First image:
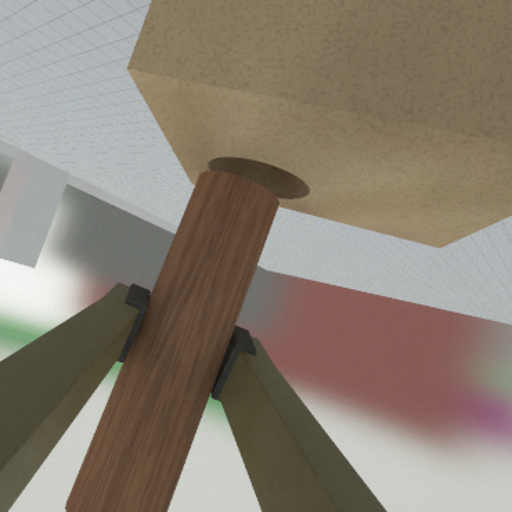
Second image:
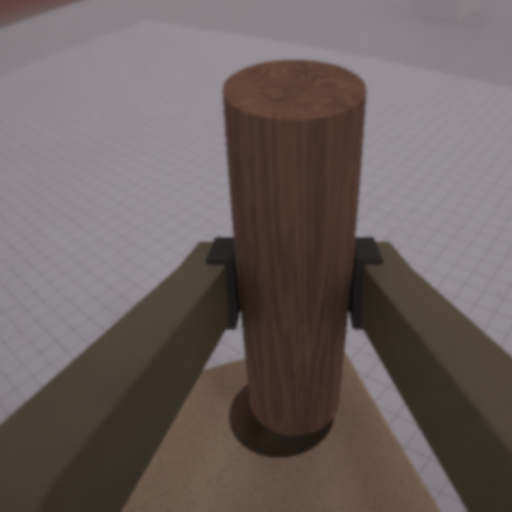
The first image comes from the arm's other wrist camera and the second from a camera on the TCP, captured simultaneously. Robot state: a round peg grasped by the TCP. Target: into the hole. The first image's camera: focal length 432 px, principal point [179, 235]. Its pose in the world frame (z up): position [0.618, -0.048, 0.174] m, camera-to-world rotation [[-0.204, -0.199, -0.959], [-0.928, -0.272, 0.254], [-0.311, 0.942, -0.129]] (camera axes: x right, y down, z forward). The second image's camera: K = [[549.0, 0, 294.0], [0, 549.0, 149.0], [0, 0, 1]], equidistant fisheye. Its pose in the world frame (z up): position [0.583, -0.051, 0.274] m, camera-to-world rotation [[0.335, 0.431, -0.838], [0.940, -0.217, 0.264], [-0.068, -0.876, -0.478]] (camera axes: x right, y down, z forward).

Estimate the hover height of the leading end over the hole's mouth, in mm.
5.0

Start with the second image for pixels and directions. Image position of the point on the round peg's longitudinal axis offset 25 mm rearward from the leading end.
[294, 347]

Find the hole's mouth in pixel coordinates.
[281, 413]

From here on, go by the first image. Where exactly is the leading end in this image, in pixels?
[238, 191]

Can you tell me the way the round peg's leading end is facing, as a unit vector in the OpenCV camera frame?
[0.37, -0.91, 0.18]

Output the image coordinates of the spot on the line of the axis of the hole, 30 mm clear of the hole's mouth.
[228, 272]

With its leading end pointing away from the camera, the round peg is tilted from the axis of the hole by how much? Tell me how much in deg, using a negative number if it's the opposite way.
3.3

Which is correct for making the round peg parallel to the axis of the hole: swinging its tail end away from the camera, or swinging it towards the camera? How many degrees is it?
3.3 deg away

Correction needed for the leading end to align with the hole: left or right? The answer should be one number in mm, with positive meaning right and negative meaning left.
4.5

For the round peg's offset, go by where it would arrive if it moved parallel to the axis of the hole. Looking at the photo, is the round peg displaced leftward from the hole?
Yes

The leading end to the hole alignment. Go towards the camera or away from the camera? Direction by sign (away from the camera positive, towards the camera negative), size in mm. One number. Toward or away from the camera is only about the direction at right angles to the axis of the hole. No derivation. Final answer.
-1.1

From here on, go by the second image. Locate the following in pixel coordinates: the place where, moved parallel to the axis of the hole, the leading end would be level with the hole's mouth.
[295, 407]

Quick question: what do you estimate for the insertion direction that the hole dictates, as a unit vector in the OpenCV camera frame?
[0.07, 0.88, 0.48]

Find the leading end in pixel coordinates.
[294, 398]

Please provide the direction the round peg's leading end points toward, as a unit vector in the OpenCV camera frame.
[0.00, 0.86, 0.52]

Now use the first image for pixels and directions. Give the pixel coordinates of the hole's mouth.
[257, 179]

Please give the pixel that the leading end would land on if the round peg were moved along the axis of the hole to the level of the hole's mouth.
[243, 176]

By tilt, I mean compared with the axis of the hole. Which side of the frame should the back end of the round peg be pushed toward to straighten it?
Right

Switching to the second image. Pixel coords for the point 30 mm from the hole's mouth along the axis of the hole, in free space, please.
[271, 350]

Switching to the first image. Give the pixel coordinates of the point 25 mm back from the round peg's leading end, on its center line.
[209, 266]
